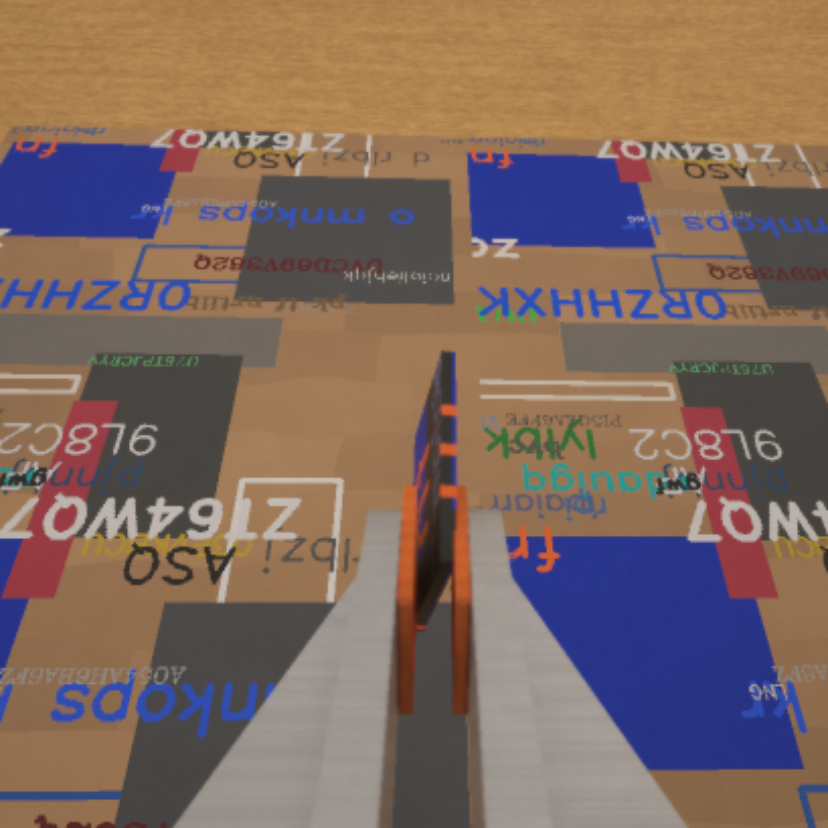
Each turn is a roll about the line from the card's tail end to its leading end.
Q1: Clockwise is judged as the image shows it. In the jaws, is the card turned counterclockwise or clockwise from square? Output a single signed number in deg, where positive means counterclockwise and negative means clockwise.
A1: -10
